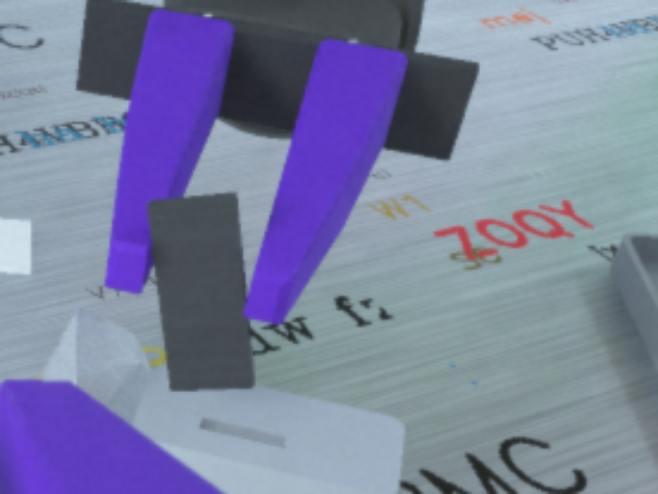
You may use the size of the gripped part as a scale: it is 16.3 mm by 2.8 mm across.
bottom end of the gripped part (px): (212, 387)
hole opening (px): (242, 432)
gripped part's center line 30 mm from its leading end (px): (196, 239)
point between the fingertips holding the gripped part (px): (195, 286)
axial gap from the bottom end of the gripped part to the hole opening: 11.1 mm
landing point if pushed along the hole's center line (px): (202, 431)
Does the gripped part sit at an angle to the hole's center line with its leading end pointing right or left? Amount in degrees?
right, 18°
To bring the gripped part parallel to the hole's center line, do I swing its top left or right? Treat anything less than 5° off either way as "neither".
right
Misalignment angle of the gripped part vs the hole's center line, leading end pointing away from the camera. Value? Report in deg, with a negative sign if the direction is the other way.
-11
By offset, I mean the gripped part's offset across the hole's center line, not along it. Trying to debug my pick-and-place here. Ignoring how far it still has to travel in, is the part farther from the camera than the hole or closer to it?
Closer
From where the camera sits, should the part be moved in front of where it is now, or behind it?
behind
